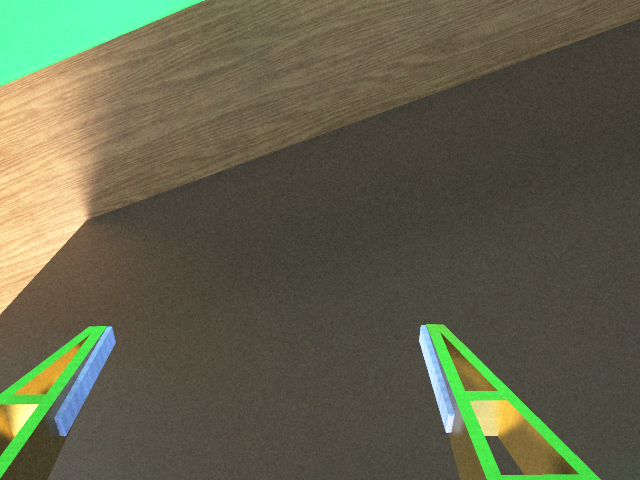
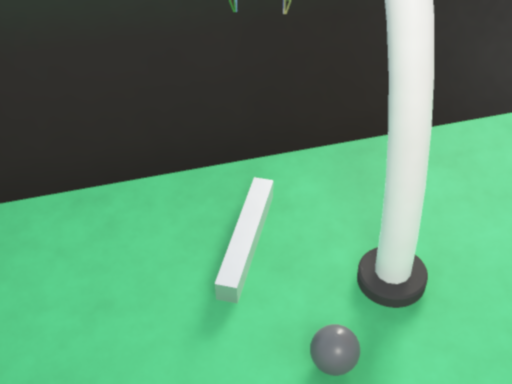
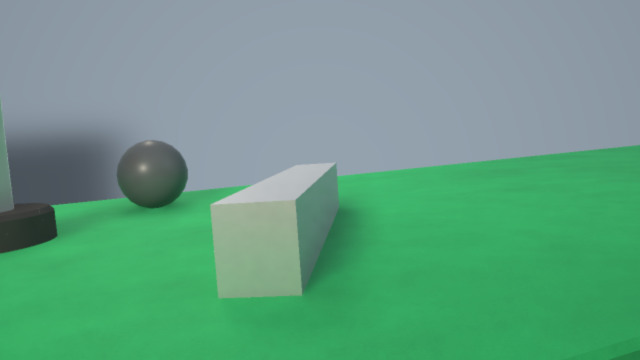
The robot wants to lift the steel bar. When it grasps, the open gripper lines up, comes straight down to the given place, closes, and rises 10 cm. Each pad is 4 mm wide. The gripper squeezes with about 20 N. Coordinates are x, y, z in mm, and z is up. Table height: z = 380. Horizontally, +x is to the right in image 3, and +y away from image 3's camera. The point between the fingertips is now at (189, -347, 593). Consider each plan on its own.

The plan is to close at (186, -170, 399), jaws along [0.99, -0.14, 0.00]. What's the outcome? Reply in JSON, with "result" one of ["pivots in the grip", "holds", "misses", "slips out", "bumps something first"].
{"result": "bumps something first"}

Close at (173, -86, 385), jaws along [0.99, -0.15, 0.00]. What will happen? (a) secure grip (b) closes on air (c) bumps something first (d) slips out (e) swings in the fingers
a

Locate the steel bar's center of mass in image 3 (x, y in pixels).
(298, 206)

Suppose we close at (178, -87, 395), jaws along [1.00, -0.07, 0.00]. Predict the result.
It's held firmly, and lifts cleanly.
